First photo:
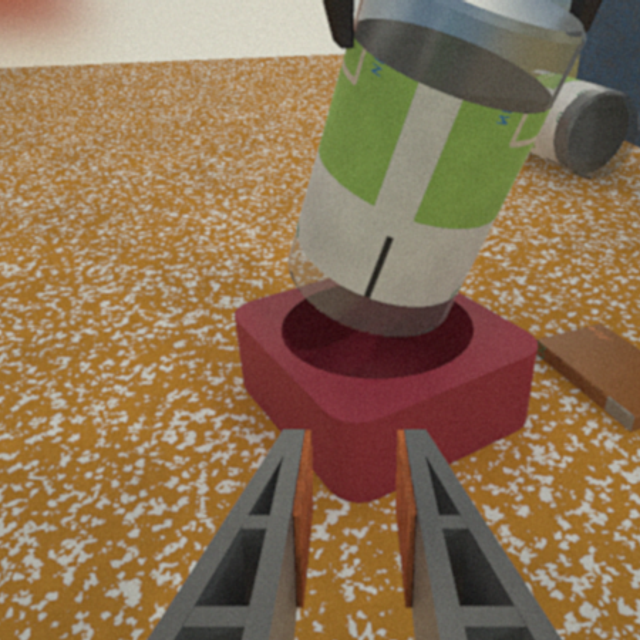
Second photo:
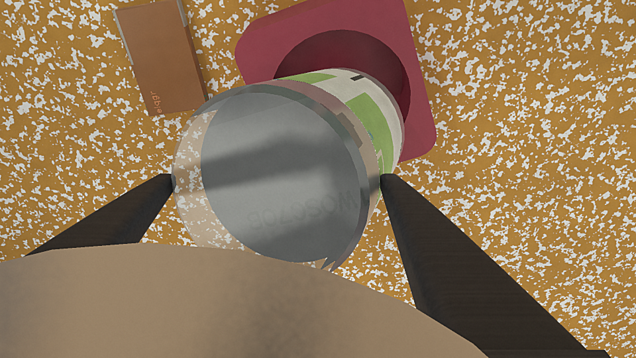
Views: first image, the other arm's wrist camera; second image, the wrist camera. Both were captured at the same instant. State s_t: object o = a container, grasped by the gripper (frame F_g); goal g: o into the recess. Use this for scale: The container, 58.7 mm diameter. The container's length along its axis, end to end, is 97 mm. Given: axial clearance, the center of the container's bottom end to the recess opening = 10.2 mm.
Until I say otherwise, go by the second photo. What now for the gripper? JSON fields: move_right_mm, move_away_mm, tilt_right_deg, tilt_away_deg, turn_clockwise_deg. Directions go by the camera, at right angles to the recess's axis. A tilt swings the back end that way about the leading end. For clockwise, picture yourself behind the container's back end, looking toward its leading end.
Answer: {"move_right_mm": 1.4, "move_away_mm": -11.3, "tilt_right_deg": 14, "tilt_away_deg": 15, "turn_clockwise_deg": 0}
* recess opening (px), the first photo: [377, 324]
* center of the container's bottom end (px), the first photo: [368, 283]
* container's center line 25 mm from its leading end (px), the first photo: [391, 223]
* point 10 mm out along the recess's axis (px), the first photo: [376, 298]
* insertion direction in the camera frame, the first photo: [0.02, 0.86, 0.51]
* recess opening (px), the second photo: [340, 101]
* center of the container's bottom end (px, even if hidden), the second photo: [340, 132]
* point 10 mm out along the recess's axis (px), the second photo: [341, 109]
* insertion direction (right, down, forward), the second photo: [0.00, -0.49, 0.87]
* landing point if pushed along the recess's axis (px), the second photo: [339, 124]
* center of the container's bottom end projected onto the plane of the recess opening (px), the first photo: [368, 308]
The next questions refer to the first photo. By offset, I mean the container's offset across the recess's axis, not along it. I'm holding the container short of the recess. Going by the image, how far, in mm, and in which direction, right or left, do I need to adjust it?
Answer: 2.8 mm, right
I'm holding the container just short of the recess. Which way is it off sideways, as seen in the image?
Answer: Left.
